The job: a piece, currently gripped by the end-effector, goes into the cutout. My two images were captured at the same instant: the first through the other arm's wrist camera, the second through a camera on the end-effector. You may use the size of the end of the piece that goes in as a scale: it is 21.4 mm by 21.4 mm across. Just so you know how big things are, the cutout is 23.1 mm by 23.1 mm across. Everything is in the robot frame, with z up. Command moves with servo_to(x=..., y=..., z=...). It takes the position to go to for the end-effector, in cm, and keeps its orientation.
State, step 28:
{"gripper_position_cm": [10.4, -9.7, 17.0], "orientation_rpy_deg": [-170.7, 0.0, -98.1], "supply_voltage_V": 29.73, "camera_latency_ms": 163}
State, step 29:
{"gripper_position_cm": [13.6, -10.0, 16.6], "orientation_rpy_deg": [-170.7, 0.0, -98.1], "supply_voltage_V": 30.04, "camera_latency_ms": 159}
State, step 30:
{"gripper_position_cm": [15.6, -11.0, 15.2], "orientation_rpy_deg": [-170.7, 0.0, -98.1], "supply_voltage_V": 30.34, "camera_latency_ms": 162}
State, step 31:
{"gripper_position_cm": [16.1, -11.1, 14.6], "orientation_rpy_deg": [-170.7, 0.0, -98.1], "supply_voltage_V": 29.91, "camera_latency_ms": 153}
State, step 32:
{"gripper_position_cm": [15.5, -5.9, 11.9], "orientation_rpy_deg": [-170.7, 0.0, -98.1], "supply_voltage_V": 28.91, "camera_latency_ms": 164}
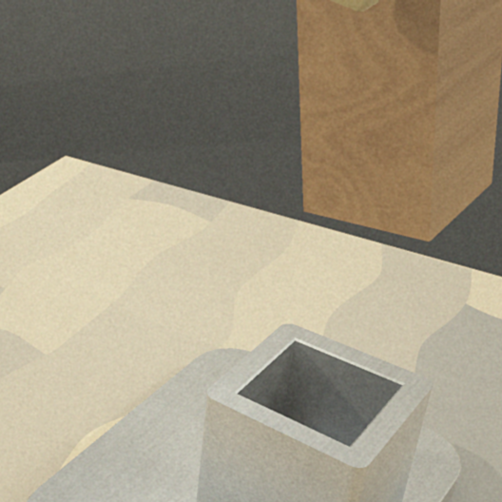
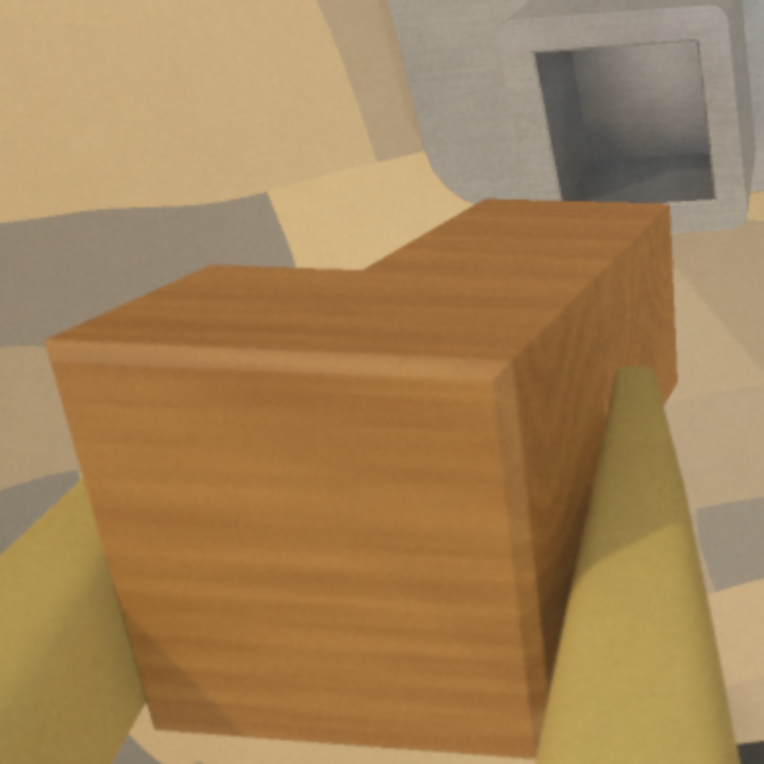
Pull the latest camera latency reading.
164 ms

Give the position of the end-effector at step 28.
[10.4, -9.7, 17.0]

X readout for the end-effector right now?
15.5

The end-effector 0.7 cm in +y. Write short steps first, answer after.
Now at [15.5, -5.9, 11.9]
Move by [0.0, 0.7, 0.0]
x: 15.5 + 0.0 = 15.5
y: -5.9 + 0.7 = -5.2
z: 11.9 + 0.0 = 11.9
Answer: servo_to(x=15.5, y=-5.2, z=11.9)
